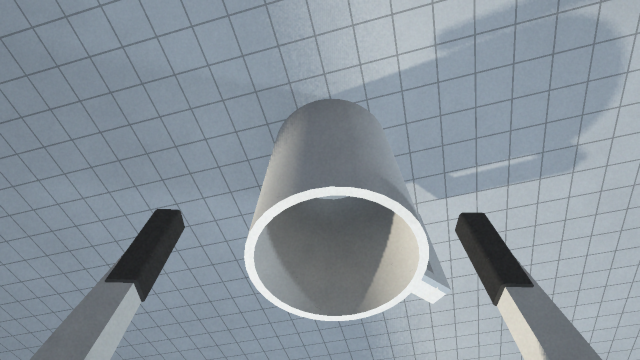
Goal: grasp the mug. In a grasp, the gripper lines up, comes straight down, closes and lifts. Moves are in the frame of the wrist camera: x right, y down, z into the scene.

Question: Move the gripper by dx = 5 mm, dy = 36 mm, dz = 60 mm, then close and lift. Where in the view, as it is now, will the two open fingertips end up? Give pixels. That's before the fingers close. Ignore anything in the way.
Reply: (241, 273) and (419, 275)

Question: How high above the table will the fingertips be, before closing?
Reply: 59 mm

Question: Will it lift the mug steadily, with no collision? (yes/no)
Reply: no

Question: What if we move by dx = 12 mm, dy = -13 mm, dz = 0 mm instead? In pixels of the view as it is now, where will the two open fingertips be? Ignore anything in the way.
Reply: (219, 180) and (492, 183)

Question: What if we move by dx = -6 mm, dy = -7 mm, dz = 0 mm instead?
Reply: (166, 199) and (439, 202)

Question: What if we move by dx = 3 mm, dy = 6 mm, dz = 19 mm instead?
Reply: (212, 228) and (444, 231)

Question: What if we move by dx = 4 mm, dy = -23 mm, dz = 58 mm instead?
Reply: (237, 160) and (417, 162)
